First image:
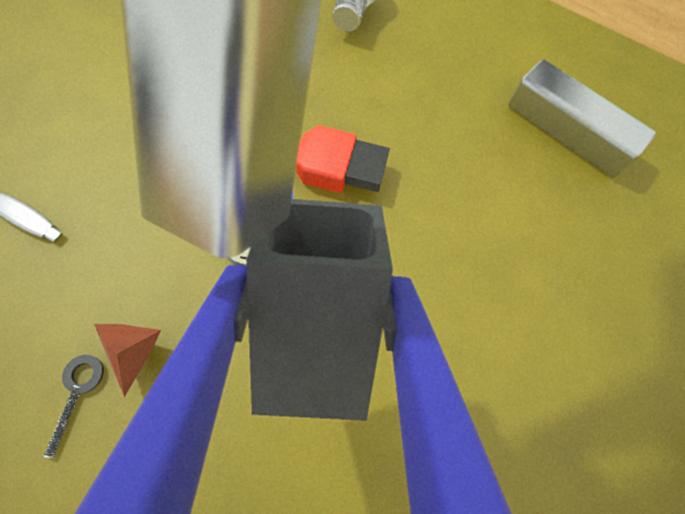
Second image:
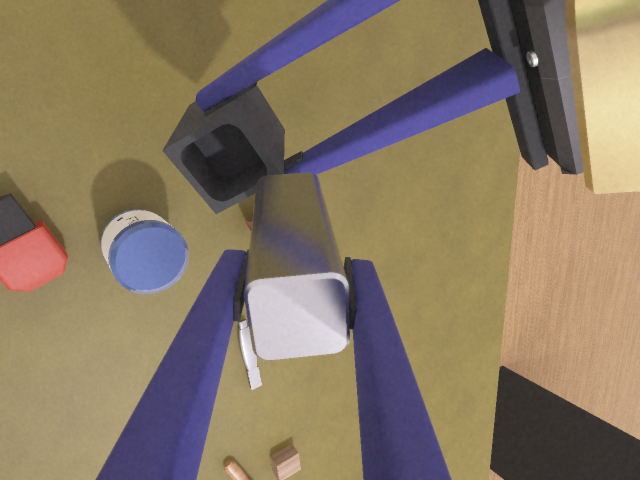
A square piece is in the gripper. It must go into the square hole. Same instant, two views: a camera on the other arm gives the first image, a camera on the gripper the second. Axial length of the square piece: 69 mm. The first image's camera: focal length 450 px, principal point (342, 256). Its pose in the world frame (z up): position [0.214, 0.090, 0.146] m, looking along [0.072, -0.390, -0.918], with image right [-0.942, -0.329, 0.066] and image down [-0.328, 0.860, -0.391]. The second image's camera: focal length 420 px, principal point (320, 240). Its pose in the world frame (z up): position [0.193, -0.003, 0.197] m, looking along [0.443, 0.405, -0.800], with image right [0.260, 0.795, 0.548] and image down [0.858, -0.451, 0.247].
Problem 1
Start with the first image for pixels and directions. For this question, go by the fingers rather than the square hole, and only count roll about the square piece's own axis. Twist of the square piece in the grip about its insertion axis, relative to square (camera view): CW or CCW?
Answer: CCW
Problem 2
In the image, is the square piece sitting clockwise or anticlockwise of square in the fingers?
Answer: anticlockwise
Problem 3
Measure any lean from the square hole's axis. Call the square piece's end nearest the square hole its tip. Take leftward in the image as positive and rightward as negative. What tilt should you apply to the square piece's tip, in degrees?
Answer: -6°
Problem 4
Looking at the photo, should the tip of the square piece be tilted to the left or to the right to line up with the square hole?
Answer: To the right.
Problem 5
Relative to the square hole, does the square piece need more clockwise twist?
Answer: No.
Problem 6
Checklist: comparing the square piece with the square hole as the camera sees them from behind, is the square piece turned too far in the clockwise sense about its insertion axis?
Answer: Yes
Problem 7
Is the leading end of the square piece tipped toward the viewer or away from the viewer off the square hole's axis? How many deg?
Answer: Away, 7 degrees
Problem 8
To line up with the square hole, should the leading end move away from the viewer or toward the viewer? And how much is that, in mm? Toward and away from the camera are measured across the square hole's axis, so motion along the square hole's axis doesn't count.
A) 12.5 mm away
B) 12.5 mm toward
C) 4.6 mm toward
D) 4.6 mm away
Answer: A
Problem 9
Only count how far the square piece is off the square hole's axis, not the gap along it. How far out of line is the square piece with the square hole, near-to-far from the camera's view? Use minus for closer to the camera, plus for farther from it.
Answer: -12.5 mm
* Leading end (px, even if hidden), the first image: (218, 215)
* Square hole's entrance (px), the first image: (322, 229)
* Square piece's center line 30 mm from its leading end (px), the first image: (224, 59)
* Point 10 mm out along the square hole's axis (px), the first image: (325, 190)
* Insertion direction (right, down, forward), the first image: [-0.08, 0.84, 0.53]
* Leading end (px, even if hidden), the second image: (289, 202)
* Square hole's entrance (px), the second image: (224, 164)
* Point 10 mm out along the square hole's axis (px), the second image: (221, 177)
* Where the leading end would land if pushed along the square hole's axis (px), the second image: (289, 189)
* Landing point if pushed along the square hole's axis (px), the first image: (221, 256)
